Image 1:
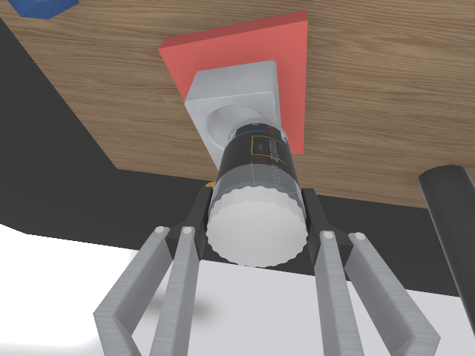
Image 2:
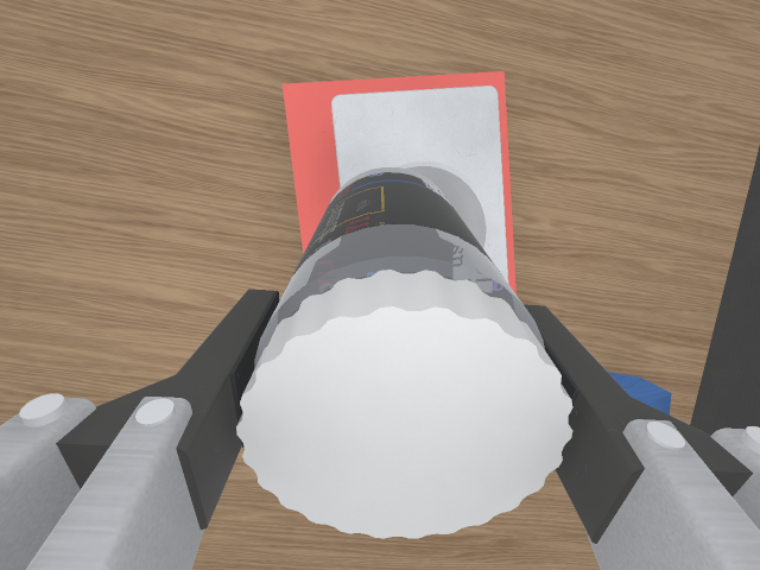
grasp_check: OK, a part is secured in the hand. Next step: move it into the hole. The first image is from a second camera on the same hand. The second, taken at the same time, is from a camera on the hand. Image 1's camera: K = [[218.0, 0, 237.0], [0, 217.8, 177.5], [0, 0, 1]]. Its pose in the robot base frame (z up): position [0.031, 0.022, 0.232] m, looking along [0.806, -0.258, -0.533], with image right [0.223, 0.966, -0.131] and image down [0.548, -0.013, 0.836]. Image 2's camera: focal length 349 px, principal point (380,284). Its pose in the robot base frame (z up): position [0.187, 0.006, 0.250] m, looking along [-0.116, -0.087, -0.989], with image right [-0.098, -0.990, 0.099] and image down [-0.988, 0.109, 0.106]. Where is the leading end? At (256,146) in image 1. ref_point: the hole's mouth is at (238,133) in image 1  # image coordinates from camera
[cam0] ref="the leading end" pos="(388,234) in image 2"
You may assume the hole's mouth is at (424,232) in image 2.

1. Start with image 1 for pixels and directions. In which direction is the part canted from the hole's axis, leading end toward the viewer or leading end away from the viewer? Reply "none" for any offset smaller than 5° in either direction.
away

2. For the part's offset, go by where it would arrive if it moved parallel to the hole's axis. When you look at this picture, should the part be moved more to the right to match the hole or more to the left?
left

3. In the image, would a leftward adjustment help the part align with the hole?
Yes

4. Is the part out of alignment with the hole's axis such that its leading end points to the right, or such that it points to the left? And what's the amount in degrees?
1° left

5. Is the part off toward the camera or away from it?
toward

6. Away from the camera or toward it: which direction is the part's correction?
Away from the camera.

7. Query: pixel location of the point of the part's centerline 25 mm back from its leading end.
(256,159)

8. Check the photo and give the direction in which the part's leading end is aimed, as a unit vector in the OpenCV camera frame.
[0.08, -0.58, 0.81]

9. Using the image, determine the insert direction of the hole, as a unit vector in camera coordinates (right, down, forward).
[0.13, -0.84, 0.53]

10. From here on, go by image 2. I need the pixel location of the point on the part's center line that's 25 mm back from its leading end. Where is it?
(390,255)

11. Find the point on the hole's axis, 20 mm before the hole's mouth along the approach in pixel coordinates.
(434,230)

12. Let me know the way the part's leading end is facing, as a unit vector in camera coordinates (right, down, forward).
[0.00, -0.46, 0.89]

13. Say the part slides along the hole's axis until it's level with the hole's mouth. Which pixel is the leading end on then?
(384,236)

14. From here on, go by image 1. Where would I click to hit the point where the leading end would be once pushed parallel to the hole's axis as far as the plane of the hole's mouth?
(258,131)
